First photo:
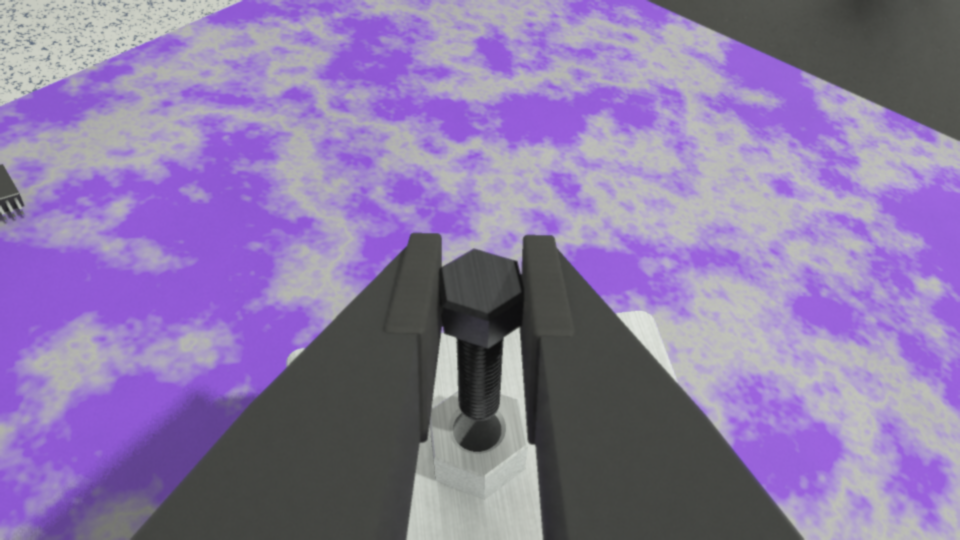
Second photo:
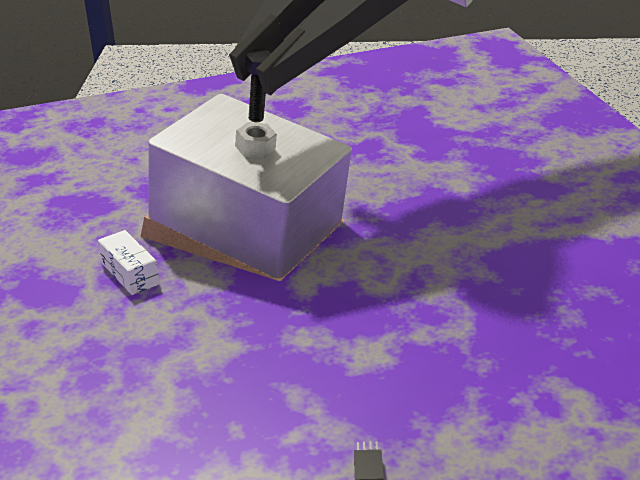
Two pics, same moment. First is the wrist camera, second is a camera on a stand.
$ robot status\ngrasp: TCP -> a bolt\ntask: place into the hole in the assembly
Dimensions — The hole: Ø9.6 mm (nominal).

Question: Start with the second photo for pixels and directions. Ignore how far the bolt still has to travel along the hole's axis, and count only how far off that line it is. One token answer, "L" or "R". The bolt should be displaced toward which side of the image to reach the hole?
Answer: R
